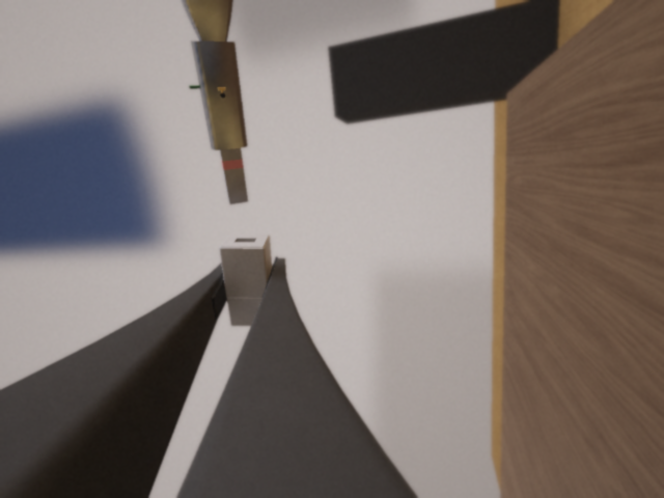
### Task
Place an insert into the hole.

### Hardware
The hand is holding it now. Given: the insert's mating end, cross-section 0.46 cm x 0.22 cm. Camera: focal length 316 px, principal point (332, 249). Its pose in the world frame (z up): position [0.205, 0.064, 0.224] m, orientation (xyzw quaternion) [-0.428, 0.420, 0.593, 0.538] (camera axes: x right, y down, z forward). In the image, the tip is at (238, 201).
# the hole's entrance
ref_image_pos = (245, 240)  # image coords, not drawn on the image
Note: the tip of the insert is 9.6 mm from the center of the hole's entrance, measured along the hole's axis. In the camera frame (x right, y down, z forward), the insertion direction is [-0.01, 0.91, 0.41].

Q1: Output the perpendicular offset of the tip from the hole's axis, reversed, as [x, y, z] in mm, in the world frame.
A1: [-0.6, -1.1, -1.5]
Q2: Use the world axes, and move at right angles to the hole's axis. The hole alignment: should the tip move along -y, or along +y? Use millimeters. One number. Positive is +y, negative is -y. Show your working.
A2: Move right ≈ 0.6 mm, along [0.04, 0.53, -0.85]
Move farther from the camera ≈ -1.8 mm, along [0.36, 0.78, 0.50]
y: 0.6 × 0.53 + -1.8 × 0.78 = -1.1 mm
Answer: -1.1
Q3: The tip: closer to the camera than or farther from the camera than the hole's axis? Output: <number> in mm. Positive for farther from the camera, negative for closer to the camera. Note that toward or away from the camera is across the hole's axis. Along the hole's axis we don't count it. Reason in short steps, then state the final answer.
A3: Tip at (238, 201), hole at (245, 240)
Gap along the axis ≈ 9.6 mm
Pushed straight in, it lands at (242, 237)
Its miss has a component of 2.7 px farther from the camera
Scale that way ≈ 1.45 px/mm
Offset = 2.7 / 1.45 = 1.9 mm
Answer: 1.9
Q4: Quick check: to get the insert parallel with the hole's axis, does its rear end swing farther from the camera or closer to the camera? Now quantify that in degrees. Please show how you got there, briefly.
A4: If it were straight, the insert would be seen about 75° from end-on
It's seen about 66° from end-on
Its rear end leans 75 - 66 = 9° closer to the camera, so its tip points farther from the camera
Answer: farther, 9°
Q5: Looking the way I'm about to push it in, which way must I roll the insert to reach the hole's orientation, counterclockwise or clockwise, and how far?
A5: Clockwise, 24°.
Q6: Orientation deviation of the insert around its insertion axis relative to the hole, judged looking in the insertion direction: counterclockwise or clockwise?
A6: counterclockwise
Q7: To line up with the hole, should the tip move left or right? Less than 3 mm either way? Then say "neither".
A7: neither
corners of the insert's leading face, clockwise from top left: (228, 201), (246, 198), (248, 202), (229, 205)
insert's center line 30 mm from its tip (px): (216, 61)
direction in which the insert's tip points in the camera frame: [-0.02, 0.83, 0.55]
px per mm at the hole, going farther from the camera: 1.5
